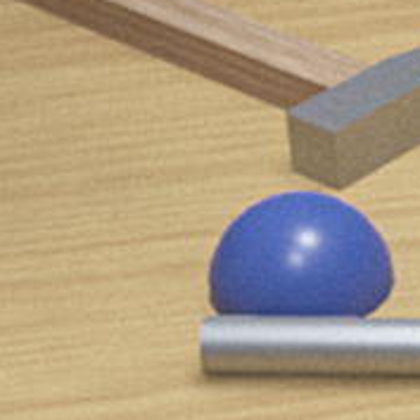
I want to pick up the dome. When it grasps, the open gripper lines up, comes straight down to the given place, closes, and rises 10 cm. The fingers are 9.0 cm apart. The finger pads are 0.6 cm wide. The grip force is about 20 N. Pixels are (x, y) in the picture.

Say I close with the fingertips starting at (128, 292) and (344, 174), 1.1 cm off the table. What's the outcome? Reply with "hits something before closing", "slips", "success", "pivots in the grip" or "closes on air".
slips
